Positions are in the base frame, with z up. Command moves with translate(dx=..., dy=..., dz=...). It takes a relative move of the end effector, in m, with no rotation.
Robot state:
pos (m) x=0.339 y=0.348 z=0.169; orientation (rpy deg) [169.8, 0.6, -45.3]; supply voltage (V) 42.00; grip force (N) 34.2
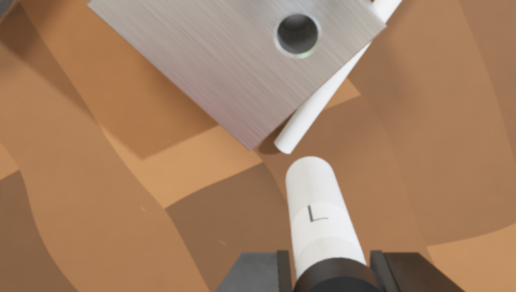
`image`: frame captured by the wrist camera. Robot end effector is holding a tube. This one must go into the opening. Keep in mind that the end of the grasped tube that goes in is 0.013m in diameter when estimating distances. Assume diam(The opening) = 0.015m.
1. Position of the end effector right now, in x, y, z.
x=0.339 y=0.348 z=0.169
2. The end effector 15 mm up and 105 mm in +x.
translate(dx=0.105, dy=0.000, dz=0.015)
